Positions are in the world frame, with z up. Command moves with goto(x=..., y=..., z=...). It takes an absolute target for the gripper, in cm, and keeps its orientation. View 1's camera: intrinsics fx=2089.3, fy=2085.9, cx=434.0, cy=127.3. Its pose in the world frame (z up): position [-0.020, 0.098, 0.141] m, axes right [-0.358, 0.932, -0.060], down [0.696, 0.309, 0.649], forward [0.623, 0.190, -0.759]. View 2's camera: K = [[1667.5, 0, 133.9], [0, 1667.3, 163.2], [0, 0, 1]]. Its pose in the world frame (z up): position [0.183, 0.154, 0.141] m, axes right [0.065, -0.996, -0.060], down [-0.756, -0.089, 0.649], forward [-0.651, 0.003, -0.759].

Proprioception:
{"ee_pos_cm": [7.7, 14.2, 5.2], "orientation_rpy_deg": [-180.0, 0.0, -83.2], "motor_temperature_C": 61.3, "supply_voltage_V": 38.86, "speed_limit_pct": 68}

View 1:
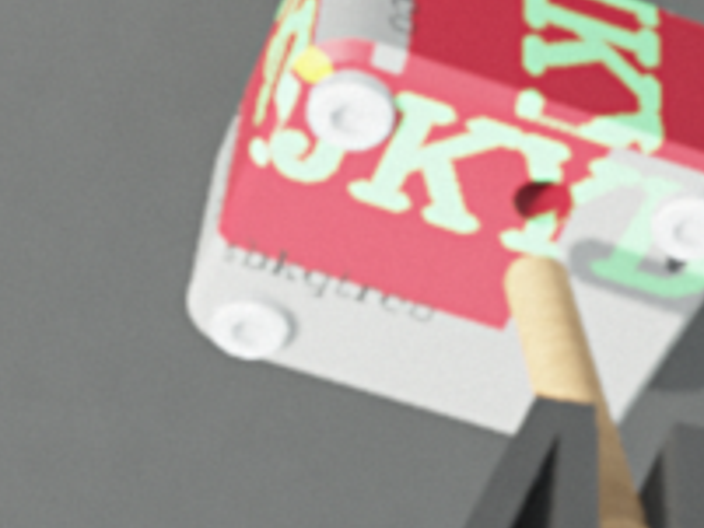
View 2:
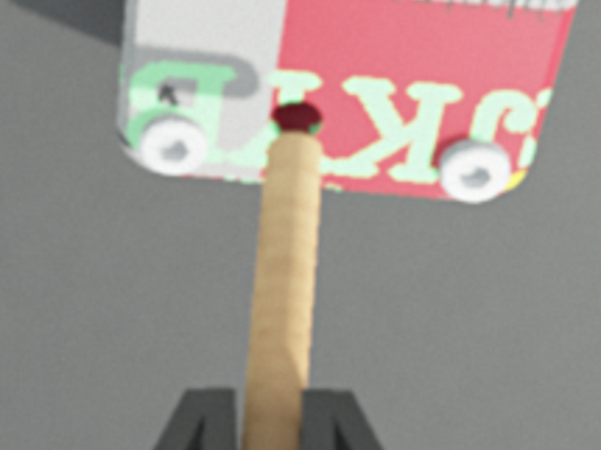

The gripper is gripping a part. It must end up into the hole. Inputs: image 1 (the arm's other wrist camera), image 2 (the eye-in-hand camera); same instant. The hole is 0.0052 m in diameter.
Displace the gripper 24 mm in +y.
goto(x=7.7, y=16.6, z=5.2)

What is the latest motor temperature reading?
61.3 C

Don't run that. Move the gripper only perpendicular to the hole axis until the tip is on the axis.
goto(x=7.5, y=14.2, z=5.2)
